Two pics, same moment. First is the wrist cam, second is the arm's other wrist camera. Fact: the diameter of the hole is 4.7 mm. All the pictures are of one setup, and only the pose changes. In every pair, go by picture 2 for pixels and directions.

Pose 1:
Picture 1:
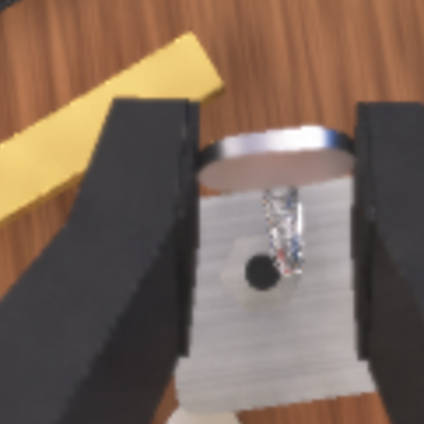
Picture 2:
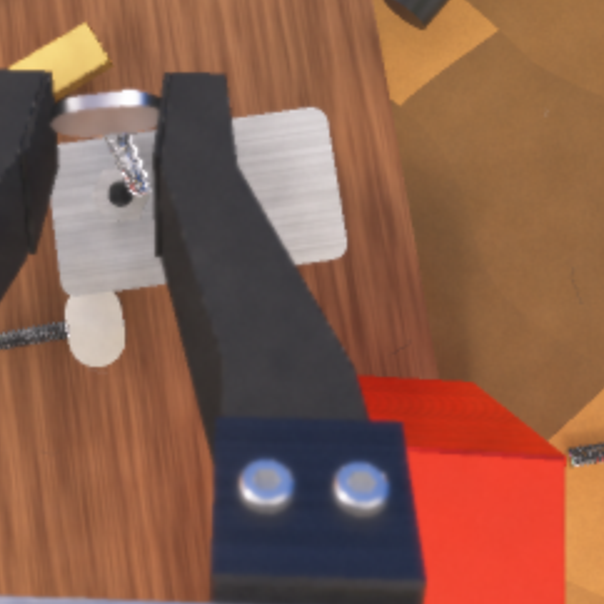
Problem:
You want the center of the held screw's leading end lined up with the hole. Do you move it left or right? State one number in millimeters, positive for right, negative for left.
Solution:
-3.3
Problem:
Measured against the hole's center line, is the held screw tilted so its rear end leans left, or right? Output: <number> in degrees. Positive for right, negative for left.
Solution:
-2
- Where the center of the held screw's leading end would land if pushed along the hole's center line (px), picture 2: (139, 185)

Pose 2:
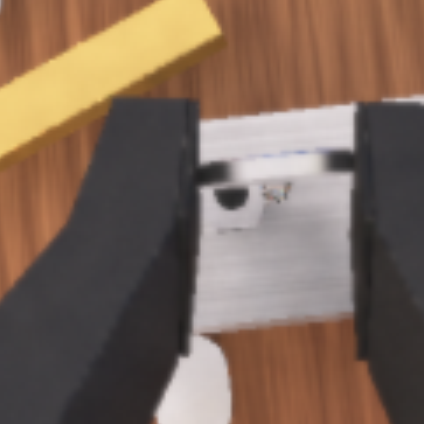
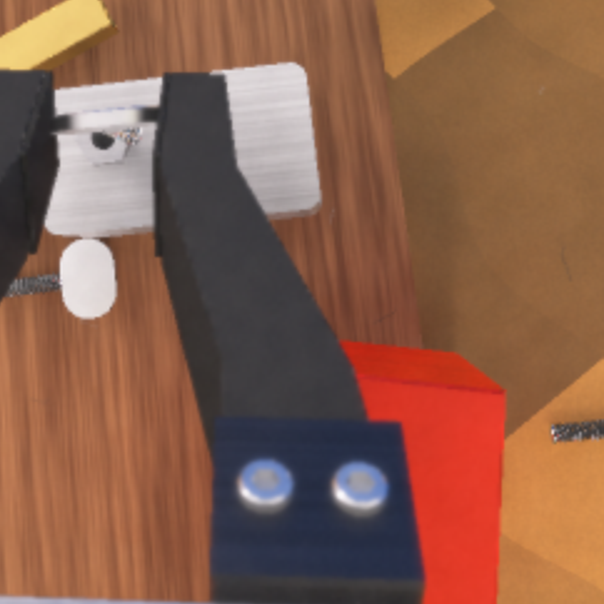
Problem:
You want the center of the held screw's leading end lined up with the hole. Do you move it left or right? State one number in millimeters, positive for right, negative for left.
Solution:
-6.4
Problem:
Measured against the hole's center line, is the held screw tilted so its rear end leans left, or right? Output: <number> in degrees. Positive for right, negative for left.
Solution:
5
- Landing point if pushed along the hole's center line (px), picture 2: (136, 137)

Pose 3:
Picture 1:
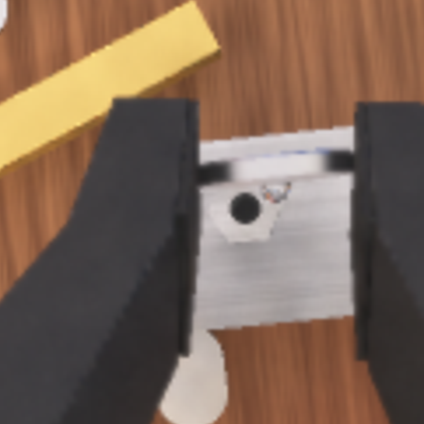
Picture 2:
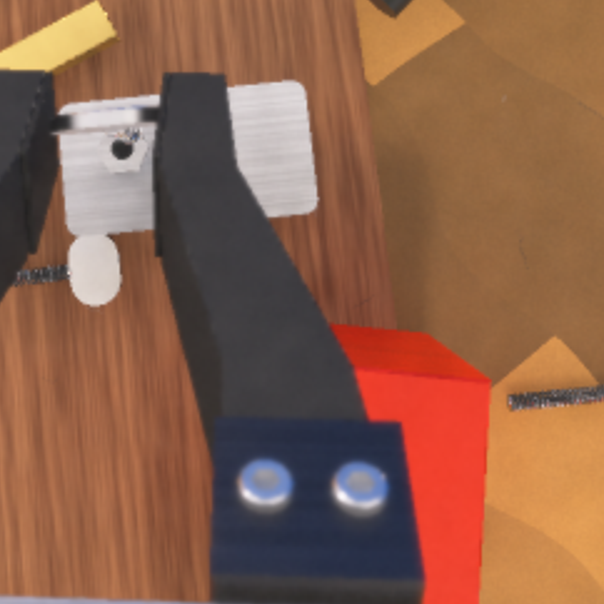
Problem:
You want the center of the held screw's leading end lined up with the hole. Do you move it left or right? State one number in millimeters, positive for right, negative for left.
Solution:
-4.4
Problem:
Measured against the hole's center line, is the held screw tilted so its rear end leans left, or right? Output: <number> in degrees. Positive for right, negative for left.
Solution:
0
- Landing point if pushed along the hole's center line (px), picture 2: (143, 141)

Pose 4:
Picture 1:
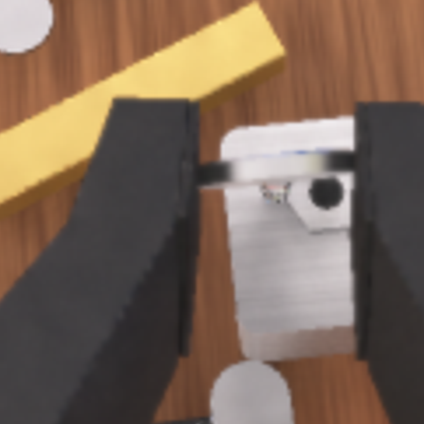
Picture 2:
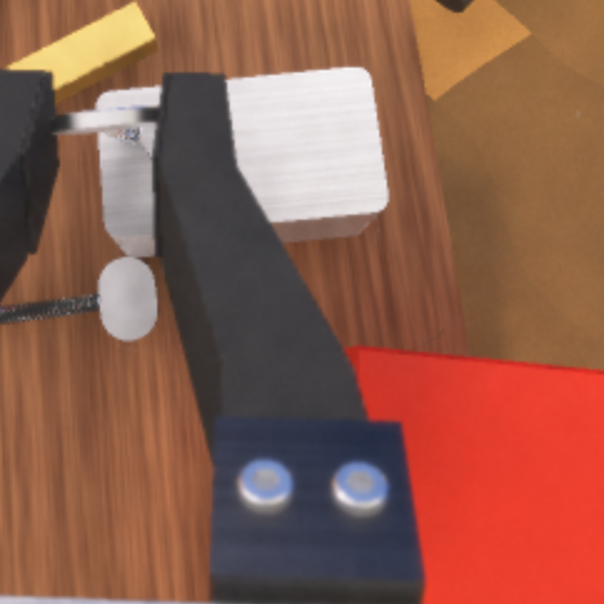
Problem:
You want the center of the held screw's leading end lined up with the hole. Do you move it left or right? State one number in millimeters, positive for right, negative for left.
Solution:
6.7
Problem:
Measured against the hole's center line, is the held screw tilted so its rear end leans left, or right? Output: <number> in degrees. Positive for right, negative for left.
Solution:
-1
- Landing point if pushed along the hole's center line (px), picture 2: (132, 136)

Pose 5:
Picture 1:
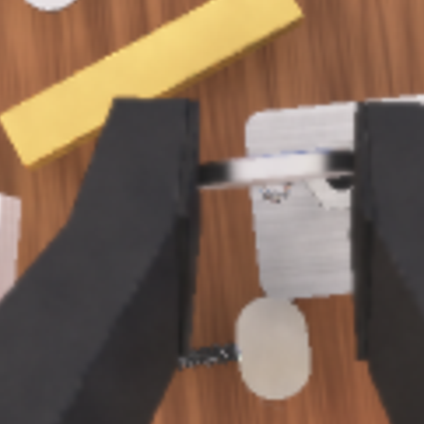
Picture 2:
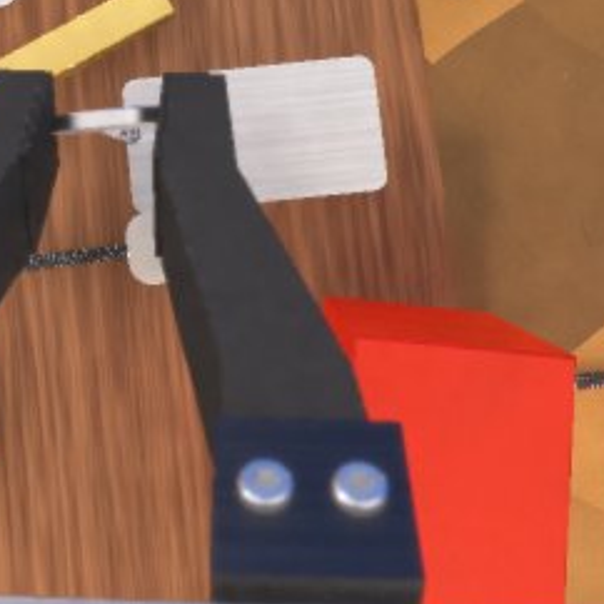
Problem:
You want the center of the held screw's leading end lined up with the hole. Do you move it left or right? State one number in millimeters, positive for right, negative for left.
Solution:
9.6
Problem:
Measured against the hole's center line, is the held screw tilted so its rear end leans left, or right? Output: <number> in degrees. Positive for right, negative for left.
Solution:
0
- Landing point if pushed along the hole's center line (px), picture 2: (141, 139)

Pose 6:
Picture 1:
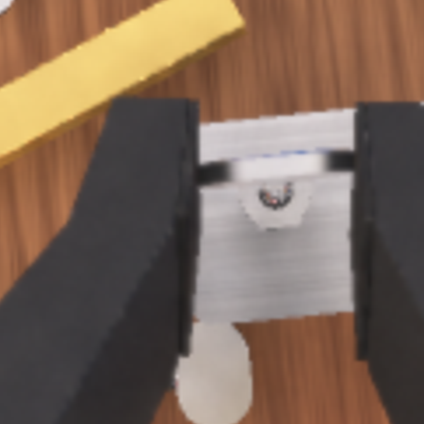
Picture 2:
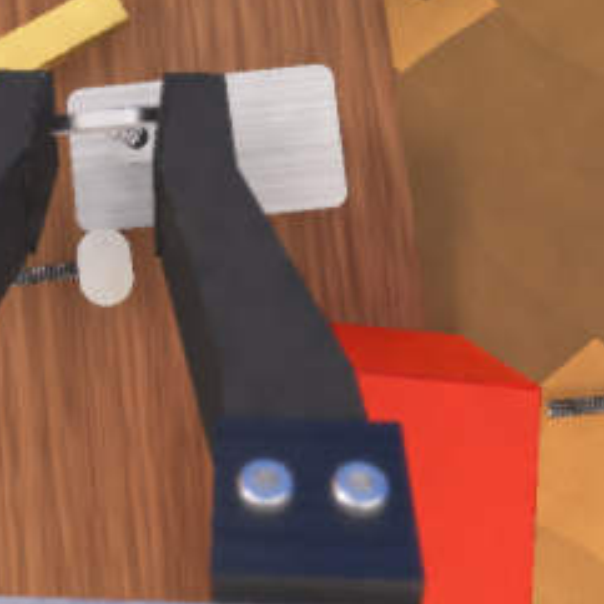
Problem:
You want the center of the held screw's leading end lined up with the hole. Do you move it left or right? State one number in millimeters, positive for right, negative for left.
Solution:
0.0
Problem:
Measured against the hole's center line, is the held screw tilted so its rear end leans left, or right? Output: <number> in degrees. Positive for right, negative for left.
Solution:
0
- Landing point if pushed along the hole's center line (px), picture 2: (136, 136)
